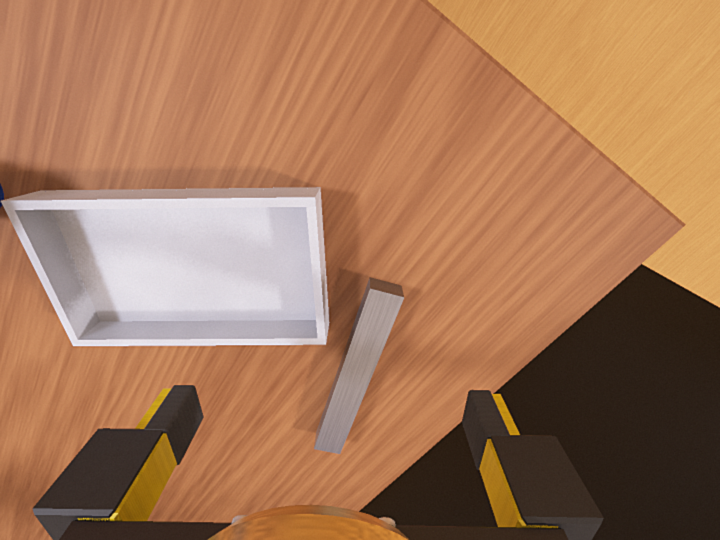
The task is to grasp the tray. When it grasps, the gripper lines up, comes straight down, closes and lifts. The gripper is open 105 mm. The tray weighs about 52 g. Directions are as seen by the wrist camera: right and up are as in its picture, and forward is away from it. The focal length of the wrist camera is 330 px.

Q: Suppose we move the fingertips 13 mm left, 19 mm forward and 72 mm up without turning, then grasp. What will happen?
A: It's held firmly, and lifts cleanly.

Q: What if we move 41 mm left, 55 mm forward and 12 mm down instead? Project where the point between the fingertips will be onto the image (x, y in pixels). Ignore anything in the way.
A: (268, 386)

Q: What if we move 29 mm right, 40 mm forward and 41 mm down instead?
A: (394, 452)

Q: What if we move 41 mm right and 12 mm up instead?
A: (434, 374)
